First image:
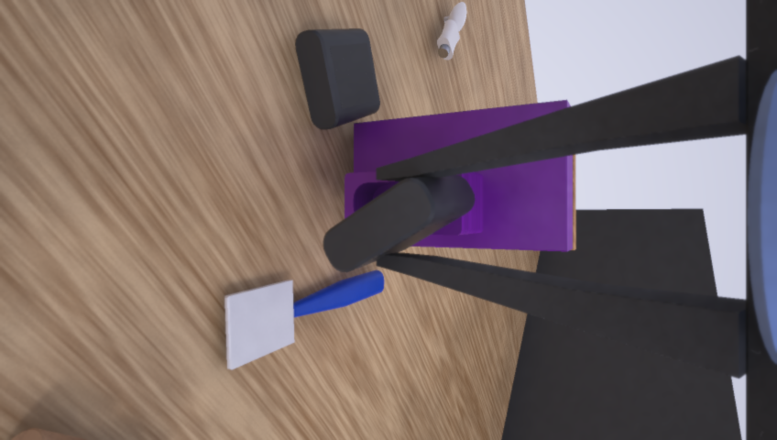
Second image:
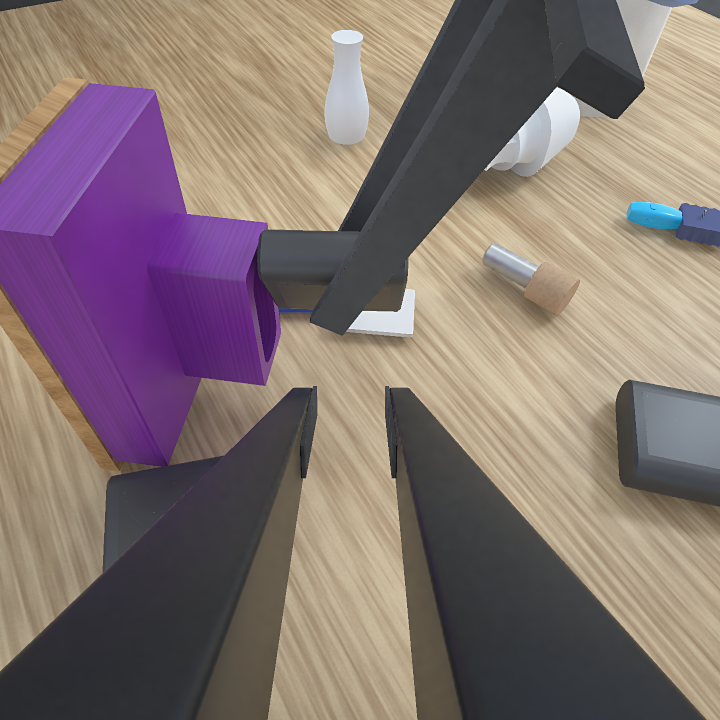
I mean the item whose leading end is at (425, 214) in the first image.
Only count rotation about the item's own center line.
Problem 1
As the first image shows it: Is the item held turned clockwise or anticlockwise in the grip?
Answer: anticlockwise
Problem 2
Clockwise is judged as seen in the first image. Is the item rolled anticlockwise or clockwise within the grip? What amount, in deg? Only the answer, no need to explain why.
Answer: anticlockwise, 29.1°
